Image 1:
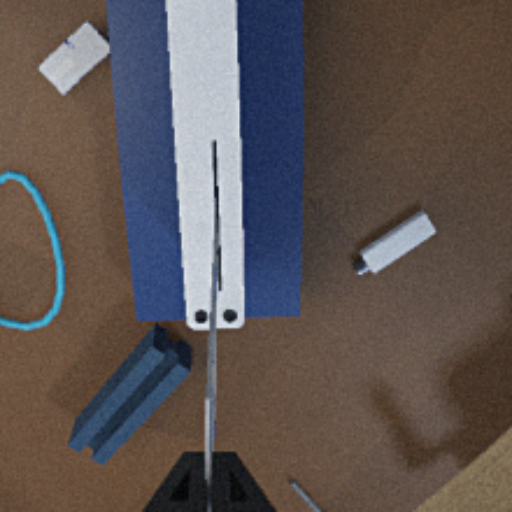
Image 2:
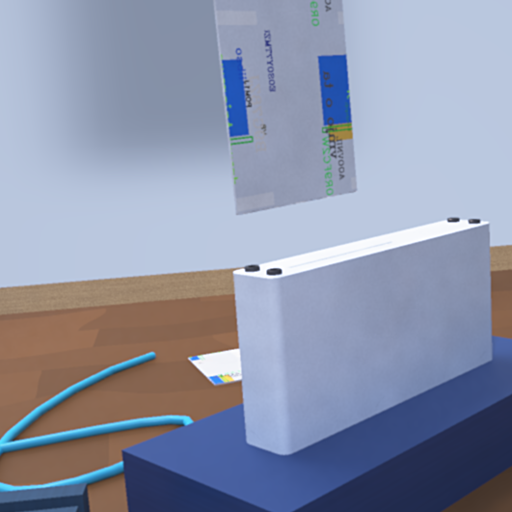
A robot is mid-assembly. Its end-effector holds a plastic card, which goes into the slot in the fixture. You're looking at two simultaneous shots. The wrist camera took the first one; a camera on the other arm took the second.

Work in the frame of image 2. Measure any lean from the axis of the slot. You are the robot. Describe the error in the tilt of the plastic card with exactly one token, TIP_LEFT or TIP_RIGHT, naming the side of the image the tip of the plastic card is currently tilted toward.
TIP_RIGHT
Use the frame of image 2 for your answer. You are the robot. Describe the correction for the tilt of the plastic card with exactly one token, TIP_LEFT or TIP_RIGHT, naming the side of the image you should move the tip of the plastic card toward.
TIP_LEFT
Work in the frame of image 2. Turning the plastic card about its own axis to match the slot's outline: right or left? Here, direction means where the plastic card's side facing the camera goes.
Right
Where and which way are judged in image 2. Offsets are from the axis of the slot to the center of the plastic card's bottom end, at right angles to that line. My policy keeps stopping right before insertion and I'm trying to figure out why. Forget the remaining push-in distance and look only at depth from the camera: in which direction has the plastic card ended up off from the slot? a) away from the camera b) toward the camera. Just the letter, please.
b
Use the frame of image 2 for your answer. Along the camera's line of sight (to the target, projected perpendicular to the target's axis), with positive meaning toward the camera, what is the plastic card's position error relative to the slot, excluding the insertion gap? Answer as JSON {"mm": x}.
{"mm": 13}
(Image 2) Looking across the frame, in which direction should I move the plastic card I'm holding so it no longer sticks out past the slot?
To the right.
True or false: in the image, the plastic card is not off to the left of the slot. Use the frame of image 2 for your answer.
False
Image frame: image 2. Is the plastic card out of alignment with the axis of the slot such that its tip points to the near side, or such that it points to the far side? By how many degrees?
0 deg
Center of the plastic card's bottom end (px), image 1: (215, 297)
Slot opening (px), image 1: (217, 219)
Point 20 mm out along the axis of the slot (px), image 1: (217, 241)
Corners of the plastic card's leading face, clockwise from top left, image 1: (214, 222), (217, 222), (216, 362), (213, 362)
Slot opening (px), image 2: (344, 253)
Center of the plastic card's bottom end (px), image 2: (300, 202)
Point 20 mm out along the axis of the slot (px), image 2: (341, 197)
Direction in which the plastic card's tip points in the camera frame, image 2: [0.08, 0.98, 0.19]
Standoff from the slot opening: 2.0 cm
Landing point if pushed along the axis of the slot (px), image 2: (304, 262)
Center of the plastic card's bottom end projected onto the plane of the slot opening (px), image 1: (215, 270)
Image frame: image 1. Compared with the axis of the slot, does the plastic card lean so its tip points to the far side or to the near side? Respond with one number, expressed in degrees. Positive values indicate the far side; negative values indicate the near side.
-1
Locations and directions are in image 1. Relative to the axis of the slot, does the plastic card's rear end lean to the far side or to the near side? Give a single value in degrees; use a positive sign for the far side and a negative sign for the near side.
1
